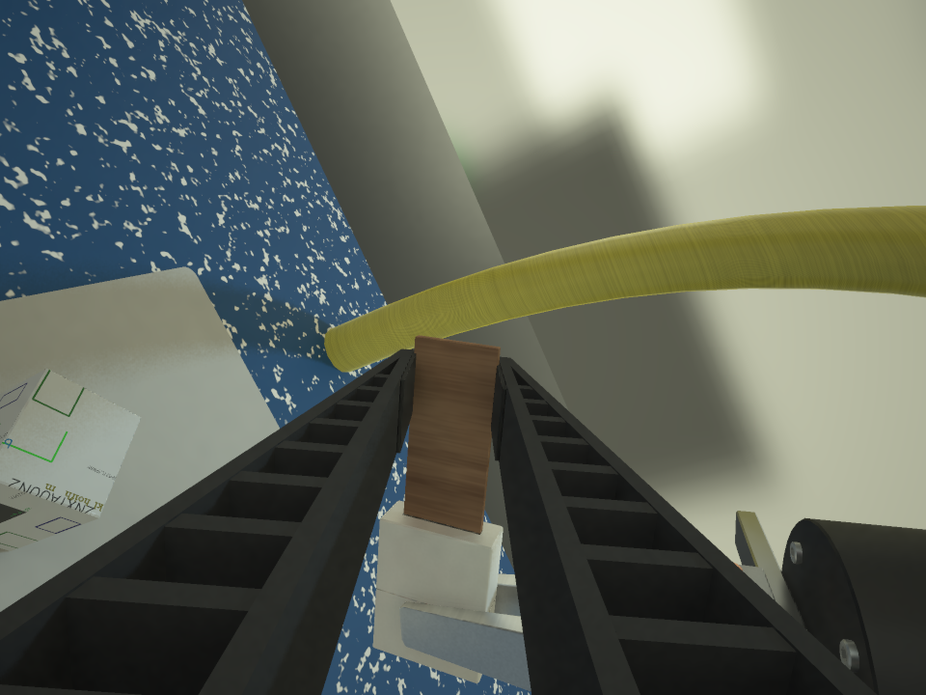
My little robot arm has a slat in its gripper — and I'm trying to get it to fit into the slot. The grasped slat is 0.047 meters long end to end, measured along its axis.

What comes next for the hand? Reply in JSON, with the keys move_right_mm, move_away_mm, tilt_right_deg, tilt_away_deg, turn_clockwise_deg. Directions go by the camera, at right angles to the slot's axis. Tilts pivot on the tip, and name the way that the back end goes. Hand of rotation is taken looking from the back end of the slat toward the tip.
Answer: {"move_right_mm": -0.1, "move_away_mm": 0.0, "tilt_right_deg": 0, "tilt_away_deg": 0, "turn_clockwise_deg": 0}
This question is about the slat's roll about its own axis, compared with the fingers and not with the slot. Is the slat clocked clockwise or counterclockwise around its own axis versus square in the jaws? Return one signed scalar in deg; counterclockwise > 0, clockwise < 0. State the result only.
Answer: -18
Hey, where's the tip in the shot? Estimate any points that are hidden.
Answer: (442, 521)
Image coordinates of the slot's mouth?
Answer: (441, 522)
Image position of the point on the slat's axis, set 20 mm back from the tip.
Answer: (448, 448)
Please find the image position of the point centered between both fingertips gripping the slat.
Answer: (453, 382)
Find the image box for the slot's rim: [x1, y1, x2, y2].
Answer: [402, 510, 482, 534]
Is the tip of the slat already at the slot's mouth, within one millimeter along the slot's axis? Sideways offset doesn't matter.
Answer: Yes
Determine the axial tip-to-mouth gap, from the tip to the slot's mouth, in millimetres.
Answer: 0.2
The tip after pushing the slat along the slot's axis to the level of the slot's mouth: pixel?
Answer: (442, 522)
